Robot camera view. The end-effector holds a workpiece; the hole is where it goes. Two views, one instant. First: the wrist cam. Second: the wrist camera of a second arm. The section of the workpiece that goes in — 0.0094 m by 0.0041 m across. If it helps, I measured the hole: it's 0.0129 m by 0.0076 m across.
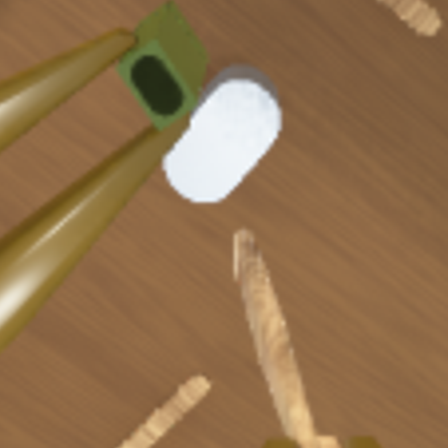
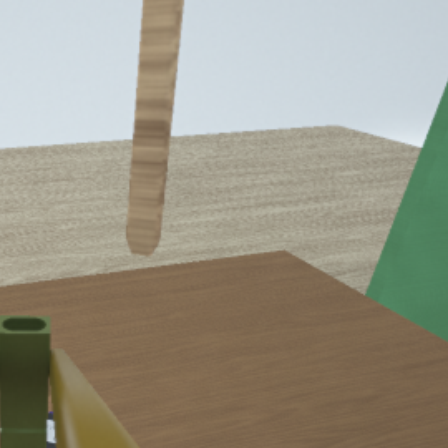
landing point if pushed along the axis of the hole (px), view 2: (132, 325)
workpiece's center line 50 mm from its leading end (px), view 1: (266, 323)
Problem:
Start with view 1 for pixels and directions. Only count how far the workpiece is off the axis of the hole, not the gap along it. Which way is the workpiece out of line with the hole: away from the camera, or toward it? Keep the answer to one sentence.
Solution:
It is out of line away from the camera.
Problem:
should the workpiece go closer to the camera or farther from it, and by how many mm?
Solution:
closer to the camera, 22 mm
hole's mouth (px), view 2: (24, 324)
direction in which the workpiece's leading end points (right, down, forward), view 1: [-0.08, -0.42, 0.91]
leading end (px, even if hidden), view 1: (242, 247)
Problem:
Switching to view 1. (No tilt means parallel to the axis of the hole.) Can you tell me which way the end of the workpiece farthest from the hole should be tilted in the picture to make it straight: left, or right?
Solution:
Left
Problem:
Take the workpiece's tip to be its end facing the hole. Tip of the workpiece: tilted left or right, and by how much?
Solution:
Left by 5°
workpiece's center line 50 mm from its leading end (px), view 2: (159, 39)
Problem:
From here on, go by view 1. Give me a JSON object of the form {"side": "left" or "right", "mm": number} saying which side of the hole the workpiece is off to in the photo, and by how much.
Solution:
{"side": "right", "mm": 23}
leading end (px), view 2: (141, 254)
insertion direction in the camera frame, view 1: [0.02, -0.50, 0.87]
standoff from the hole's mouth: 22 mm
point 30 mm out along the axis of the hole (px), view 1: (143, 124)
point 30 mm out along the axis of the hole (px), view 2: (24, 225)
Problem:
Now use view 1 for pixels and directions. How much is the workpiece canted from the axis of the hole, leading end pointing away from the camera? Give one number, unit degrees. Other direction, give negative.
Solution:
6
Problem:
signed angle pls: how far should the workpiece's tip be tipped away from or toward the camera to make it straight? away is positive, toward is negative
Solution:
-6°
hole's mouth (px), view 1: (157, 86)
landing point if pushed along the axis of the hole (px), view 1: (245, 212)
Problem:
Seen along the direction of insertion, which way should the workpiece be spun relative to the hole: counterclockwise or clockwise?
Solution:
It should be spun counterclockwise.
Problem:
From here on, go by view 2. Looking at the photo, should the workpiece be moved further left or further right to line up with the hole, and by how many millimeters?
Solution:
Further left, 31 mm
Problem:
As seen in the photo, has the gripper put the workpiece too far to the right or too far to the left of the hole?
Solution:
It has put it too far to the right.
